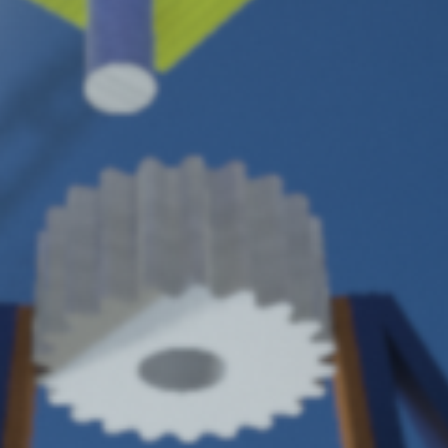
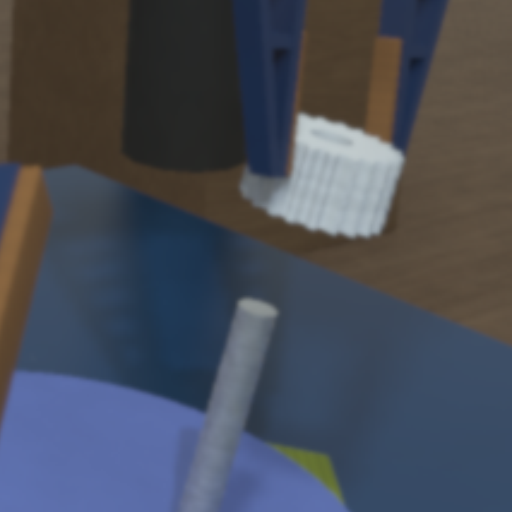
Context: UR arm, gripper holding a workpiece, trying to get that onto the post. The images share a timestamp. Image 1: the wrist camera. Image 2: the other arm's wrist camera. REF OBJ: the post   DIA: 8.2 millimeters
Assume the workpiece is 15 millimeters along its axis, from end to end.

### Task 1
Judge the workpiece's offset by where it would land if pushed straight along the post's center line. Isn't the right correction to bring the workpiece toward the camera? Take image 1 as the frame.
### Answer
Yes

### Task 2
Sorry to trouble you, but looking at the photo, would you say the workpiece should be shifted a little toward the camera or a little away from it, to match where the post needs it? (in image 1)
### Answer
toward

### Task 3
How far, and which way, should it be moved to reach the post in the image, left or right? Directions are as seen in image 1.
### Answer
6 mm left
